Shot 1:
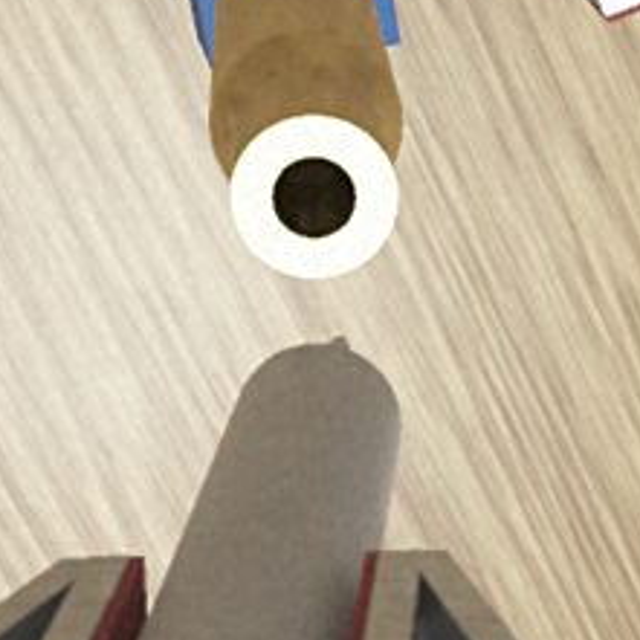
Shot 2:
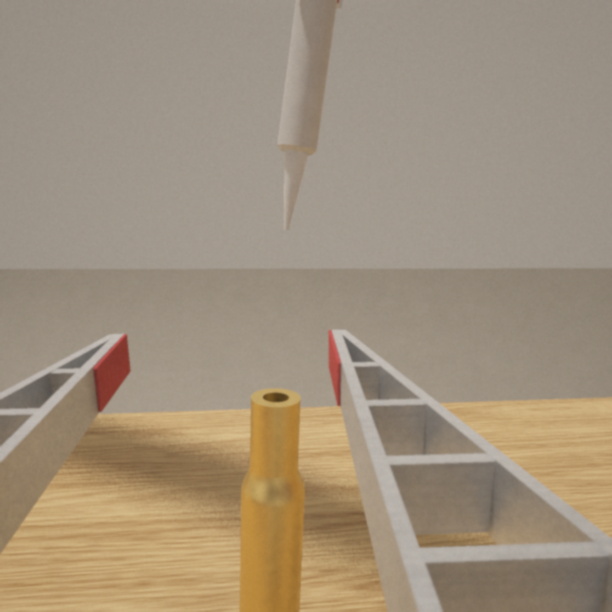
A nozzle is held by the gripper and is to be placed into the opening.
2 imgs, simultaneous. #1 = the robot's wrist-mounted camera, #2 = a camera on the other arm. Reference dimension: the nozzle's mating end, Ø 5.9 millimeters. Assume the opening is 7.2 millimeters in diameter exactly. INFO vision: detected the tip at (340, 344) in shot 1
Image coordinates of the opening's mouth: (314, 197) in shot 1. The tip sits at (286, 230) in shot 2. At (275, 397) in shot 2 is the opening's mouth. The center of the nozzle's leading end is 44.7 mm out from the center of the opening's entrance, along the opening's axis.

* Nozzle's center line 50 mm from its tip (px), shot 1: (271, 593)
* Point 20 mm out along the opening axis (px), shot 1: (321, 264)
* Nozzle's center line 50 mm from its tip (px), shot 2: (314, 18)
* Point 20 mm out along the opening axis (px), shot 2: (278, 325)
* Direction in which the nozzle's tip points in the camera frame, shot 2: [-0.14, 0.98, 0.14]
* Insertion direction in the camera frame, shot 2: [-0.04, 0.98, 0.21]
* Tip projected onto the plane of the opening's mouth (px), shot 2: (280, 398)
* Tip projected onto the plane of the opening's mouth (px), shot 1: (320, 179)

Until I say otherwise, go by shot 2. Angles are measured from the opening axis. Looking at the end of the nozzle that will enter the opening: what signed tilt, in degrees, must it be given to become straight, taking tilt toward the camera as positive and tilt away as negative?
-4°

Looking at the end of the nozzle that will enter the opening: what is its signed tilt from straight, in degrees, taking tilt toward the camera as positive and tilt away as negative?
4°

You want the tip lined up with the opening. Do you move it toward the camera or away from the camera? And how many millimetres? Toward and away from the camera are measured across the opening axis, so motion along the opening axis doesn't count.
Away, 1 mm

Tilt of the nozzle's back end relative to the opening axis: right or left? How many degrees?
Right, 6 degrees

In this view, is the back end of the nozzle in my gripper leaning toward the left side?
No
